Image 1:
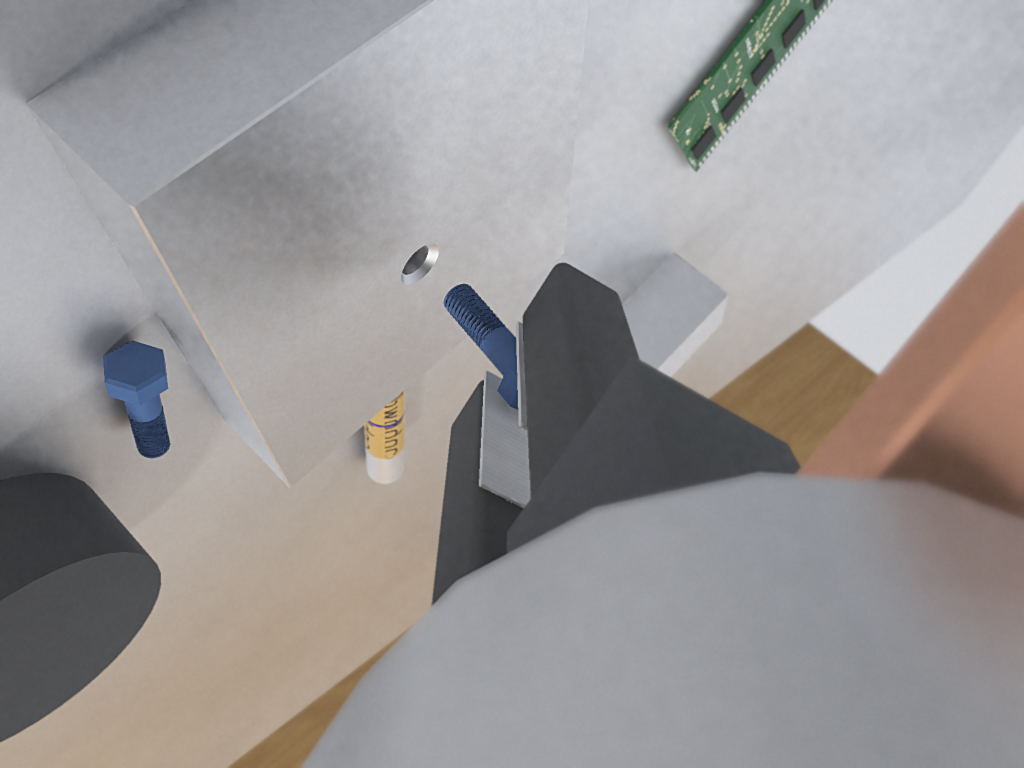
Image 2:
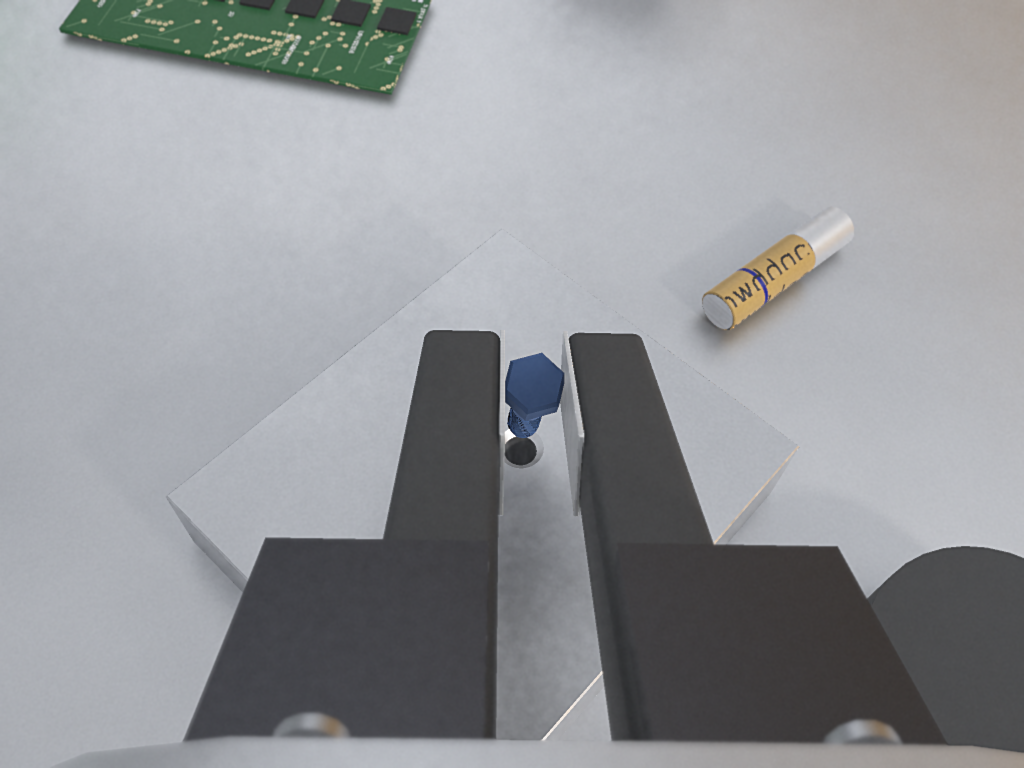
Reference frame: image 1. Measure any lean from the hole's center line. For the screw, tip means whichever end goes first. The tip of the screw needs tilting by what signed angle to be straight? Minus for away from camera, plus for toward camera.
+13°
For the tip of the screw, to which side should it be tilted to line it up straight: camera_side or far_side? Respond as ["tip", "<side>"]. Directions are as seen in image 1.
["tip", "camera_side"]
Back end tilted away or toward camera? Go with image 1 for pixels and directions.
toward
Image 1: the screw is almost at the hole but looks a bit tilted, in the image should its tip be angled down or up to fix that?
its tip should be angled down.
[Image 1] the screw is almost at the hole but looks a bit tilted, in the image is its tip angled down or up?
its tip is angled up.
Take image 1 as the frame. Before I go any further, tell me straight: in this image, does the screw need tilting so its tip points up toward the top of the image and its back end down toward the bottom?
No
